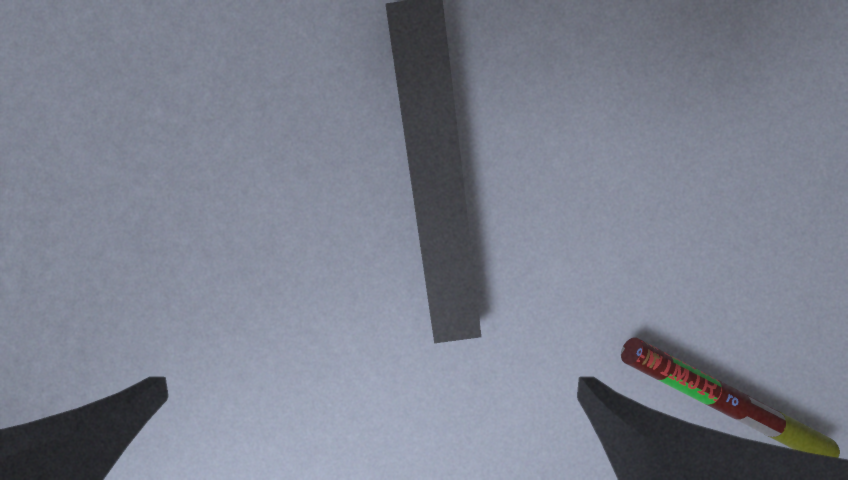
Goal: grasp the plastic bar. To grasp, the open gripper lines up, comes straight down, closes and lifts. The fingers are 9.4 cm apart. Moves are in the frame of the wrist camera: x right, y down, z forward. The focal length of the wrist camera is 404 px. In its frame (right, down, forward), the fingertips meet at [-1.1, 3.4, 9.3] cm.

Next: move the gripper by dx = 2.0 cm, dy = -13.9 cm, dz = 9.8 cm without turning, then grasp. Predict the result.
It's held firmly, and lifts cleanly.

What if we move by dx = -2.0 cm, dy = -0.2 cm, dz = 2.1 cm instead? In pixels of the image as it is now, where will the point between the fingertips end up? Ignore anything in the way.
[312, 353]

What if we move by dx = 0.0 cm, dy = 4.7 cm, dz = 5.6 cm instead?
[392, 459]

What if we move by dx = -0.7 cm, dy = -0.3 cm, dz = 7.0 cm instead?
[378, 315]

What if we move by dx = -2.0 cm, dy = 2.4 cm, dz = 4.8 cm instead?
[334, 404]

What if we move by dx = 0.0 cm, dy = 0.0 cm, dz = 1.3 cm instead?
[380, 368]
